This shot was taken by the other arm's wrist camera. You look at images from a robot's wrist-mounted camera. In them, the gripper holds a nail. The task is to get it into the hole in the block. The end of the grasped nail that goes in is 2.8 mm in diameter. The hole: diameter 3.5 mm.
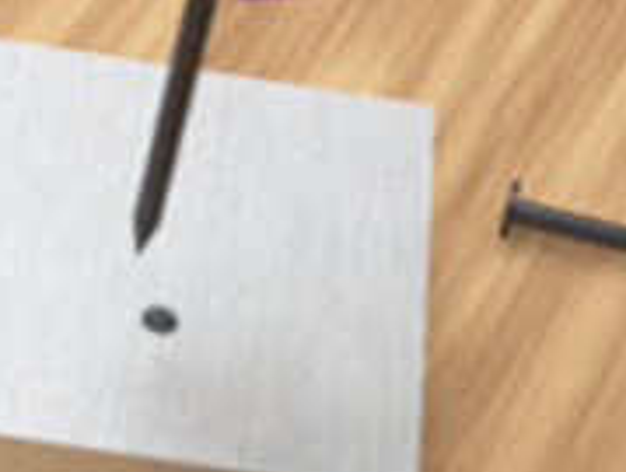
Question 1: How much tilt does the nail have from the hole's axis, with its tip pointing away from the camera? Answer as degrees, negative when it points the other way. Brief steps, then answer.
If it were straight, the nail would be seen about 45° from end-on
It's seen about 47° from end-on
Its top leans 47 - 45 = 2° farther from the camera, so its tip points closer to the camera
Answer: -2
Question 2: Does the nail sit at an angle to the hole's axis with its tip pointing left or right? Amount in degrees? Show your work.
Tip at (137, 254)
20 mm back along its center line: (180, 84)
If it were straight, that would be at (168, 87)
The difference has a component of 11.5 px right
At about 11.91 px/mm, that's 11.5 / 11.91 = 1.0 mm
Its top leans asin(1.0 / 20) = 3° that way, so its tip points left
Answer: left, 3°
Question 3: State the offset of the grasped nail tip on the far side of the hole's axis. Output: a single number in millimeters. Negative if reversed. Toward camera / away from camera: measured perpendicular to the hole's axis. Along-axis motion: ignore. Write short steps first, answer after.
Tip at (137, 254), hole at (160, 318)
Gap along the axis ≈ 12.3 mm
Pushed straight in, it lands at (120, 347)
Its miss has a component of 35.8 px closer to the camera
Scale that way ≈ 7.8 px/mm
Offset = 35.8 / 7.8 = 4.6 mm
Answer: -4.6
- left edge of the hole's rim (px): (141, 315)
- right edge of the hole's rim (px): (178, 322)
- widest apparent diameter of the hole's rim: 38 px
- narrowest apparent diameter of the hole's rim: 27 px
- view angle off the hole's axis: 44°
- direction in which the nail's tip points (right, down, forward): [-0.15, 0.66, 0.74]
